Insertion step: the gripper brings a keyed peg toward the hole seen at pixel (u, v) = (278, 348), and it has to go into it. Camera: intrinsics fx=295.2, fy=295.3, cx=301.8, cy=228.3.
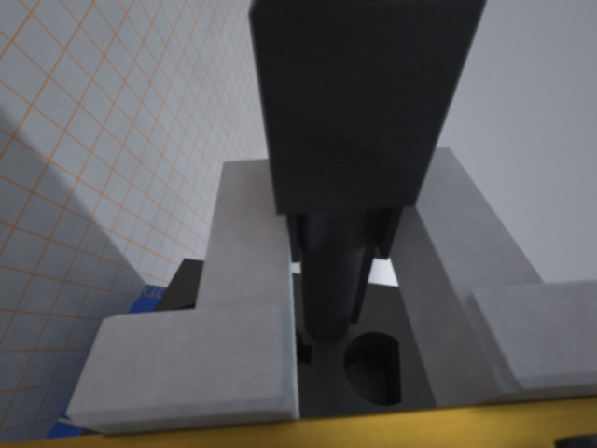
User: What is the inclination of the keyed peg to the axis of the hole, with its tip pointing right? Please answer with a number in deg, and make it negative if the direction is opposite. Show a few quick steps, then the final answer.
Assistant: Tip at (326, 320)
50 mm back along its center line: (332, 231)
If it were straight, that would be at (331, 223)
The difference has a component of 0.9 px left
At about 4.06 px/mm, that's 0.9 / 4.06 = 0.2 mm
Its tail end leans asin(0.2 / 50) = 0° that way
So: 0
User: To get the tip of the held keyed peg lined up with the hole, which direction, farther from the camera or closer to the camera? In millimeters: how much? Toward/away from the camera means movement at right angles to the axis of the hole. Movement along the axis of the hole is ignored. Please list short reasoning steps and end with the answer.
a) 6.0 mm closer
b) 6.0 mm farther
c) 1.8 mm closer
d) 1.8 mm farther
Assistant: Tip at (326, 320), hole at (278, 348)
Gap along the axis ≈ 6.9 mm
Pushed straight in, it lands at (326, 329)
Its miss has a component of 15.5 px farther from the camera
Scale that way ≈ 2.57 px/mm
Offset = 15.5 / 2.57 = 6.0 mm
So: a
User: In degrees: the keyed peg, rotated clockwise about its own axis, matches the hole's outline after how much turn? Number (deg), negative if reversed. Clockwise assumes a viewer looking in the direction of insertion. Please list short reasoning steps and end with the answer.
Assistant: Across its tip, its midline runs from (300, 322) to (352, 318)
Matched to the hole, that would run from (300, 316) to (353, 324)
So it's rolled about 14° counterclockwise
So: 14
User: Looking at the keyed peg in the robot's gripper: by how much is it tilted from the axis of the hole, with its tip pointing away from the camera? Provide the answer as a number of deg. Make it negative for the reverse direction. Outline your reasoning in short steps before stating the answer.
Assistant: If it were straight, the keyed peg would be seen about 27° from end-on
It's seen about 25° from end-on
Its tail end leans 27 - 25 = 2° closer to the camera, so its tip points farther from the camera
So: 2
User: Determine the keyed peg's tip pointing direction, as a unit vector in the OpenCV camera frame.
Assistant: [0.03, 0.66, 0.75]
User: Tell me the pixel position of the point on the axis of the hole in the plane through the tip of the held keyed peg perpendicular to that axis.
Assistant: (276, 340)
